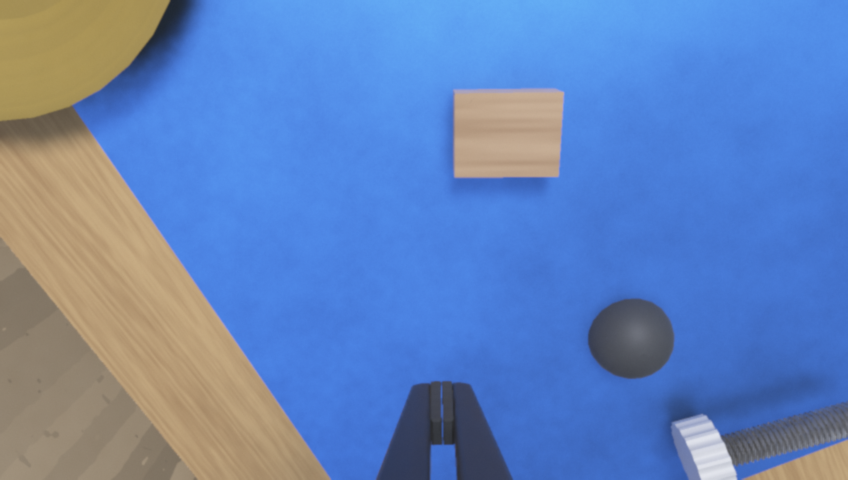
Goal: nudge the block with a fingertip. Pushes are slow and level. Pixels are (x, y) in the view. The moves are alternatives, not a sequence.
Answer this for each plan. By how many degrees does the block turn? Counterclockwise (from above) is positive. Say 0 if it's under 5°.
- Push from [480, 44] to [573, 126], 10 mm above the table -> -31
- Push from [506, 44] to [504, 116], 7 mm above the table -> 0
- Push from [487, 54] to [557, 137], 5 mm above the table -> -36
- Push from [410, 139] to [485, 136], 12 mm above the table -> 0
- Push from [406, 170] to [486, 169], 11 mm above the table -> 29
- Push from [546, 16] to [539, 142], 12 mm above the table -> -35
